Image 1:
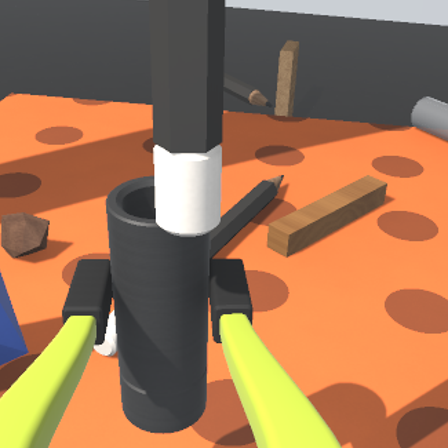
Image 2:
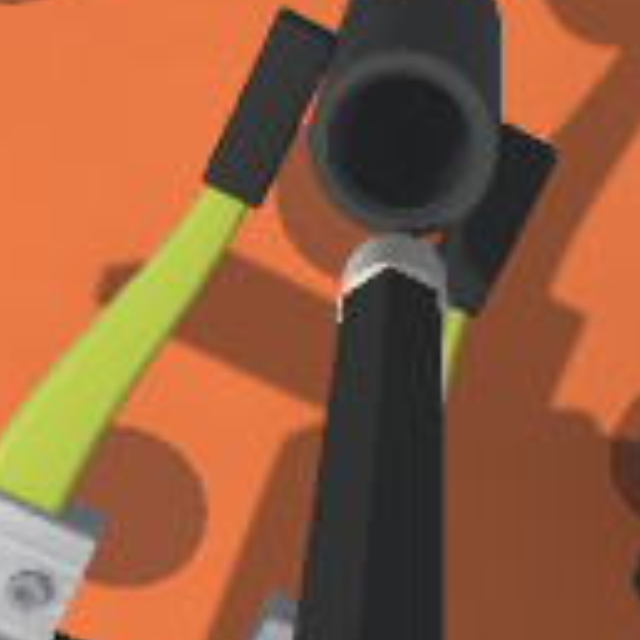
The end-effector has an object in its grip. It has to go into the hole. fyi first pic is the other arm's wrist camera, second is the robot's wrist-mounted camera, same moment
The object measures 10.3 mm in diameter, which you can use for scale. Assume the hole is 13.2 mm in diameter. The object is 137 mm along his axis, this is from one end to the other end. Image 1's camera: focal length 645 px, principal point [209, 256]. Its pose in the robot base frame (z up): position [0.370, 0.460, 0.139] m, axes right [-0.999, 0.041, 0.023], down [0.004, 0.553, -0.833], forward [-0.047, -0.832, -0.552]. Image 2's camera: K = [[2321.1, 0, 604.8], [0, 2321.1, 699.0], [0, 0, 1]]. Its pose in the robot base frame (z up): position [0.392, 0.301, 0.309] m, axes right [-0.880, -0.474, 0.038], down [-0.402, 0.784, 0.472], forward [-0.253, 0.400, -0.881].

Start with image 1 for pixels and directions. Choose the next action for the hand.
Swing the object's back end 4.0 deg to the near side, pivoting on its leading end. Move the object 4.9 mm left and 12.3 mm to the far side. Then slide it straight in.
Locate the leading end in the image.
[188, 224]
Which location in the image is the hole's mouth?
[158, 198]
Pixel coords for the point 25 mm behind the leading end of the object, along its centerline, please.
[187, 65]
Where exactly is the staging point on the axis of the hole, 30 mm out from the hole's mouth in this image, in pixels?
[153, 22]
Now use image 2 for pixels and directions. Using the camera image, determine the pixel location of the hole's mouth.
[404, 146]
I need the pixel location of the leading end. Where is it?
[395, 282]
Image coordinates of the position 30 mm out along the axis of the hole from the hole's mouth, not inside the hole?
[389, 237]
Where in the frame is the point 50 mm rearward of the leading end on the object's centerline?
[385, 440]
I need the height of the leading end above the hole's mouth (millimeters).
1.8 mm
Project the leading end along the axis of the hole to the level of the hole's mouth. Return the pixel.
[396, 277]
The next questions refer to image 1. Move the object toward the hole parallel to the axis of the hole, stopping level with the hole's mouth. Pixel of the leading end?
[188, 233]
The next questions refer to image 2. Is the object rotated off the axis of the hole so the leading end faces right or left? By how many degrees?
Left, 1.1 deg
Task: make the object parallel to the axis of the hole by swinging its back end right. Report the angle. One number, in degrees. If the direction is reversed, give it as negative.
-1.1
